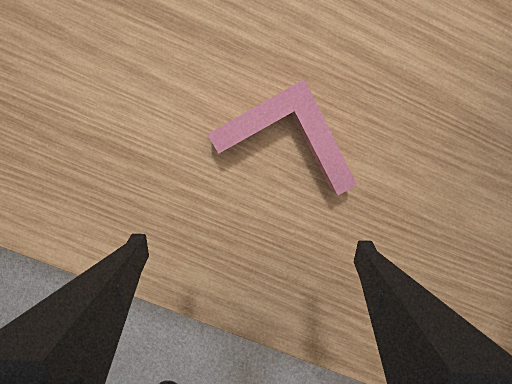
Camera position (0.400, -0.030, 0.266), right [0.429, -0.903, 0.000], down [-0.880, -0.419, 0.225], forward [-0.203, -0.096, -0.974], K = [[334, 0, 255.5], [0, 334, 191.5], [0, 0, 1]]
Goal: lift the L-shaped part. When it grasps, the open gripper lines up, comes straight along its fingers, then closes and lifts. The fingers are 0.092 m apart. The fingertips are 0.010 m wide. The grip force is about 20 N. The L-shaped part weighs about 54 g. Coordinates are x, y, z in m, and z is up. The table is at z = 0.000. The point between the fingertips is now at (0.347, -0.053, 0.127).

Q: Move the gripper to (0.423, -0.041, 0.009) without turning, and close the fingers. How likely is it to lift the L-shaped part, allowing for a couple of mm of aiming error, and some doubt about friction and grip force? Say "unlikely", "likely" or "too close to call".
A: unlikely

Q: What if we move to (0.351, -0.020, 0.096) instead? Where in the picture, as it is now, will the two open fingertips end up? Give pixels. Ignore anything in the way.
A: (109, 191) and (285, 196)

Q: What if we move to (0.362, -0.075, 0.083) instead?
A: (218, 209) and (379, 214)

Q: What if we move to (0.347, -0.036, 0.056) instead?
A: (158, 192) and (300, 197)
